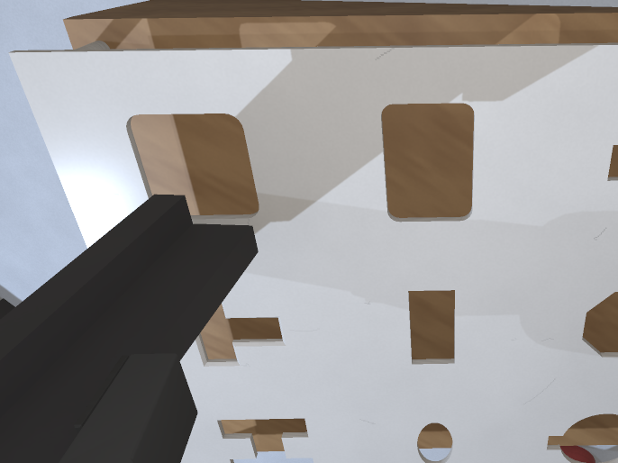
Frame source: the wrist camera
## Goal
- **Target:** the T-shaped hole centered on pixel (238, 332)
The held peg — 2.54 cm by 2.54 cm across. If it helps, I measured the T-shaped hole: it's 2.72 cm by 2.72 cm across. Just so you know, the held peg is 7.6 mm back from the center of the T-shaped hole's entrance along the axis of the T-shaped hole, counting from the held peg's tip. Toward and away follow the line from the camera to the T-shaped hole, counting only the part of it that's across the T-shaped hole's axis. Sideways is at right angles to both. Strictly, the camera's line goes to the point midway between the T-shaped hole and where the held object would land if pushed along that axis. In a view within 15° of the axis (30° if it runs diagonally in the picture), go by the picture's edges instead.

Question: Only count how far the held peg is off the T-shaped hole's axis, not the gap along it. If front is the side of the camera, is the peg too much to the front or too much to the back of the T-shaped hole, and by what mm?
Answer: Too much to the front, 34.7 mm.
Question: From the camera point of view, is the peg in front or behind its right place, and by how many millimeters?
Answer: In front, 34.7 mm
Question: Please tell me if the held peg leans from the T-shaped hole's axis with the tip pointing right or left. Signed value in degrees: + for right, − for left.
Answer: 5
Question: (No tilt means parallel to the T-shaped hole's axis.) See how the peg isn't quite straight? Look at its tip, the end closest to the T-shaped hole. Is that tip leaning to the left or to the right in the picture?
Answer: Right
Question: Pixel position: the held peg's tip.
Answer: (211, 237)
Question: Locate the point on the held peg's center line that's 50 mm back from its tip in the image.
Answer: (102, 358)
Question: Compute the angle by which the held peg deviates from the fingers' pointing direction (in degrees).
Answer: 6°
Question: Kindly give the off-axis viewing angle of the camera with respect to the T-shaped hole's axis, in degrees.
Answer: 43°
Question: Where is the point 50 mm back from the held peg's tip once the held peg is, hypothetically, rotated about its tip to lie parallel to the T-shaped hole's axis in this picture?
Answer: (129, 359)
